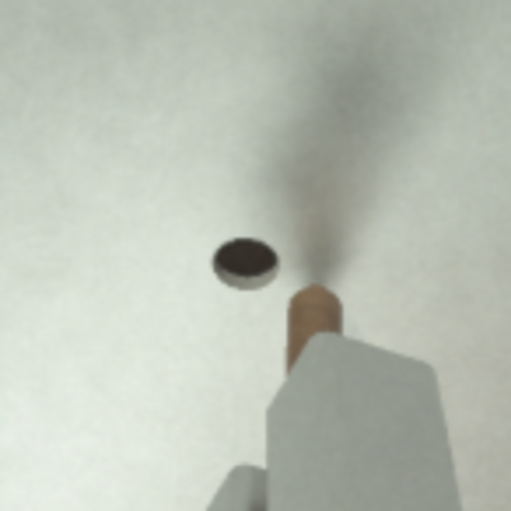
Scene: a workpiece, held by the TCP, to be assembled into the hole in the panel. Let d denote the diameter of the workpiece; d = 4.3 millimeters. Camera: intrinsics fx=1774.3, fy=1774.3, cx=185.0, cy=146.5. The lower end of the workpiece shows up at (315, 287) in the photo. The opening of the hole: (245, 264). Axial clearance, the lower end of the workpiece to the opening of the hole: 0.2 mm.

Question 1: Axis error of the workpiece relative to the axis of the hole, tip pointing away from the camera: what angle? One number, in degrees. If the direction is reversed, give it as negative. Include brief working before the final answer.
If it were straight, the workpiece would be seen about 39° from end-on
It's seen about 39° from end-on
Its back end leans 39 - 39 = 0°
Answer: 0
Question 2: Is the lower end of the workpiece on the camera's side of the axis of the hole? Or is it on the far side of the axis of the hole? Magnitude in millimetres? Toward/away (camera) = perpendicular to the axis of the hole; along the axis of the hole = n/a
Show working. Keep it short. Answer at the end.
Tip at (315, 287), hole at (245, 264)
Gap along the axis ≈ 0.2 mm
Pushed straight in, it lands at (315, 286)
Its miss has a component of 17.1 px away from the camera
Scale that way ≈ 9.67 px/mm
Offset = 17.1 / 9.67 = 1.8 mm
Answer: far side, 1.8 mm
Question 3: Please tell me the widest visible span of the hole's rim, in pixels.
68 px
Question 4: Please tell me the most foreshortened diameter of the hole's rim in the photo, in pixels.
53 px
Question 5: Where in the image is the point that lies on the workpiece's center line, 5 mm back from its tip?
(314, 327)
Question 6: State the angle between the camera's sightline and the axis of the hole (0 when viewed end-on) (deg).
39 degrees
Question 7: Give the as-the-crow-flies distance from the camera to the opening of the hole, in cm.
14.3 cm
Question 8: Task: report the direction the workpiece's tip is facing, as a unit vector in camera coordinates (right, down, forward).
[0.08, -0.57, 0.82]
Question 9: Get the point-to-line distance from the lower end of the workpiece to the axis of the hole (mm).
6.0 mm
